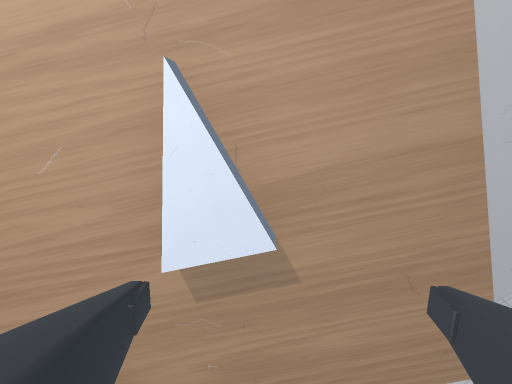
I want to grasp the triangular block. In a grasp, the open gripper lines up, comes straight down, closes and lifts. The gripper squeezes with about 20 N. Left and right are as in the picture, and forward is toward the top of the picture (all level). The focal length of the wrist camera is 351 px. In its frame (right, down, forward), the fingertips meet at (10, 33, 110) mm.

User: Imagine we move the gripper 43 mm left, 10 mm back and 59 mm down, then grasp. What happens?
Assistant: It's held firmly, and lifts cleanly.
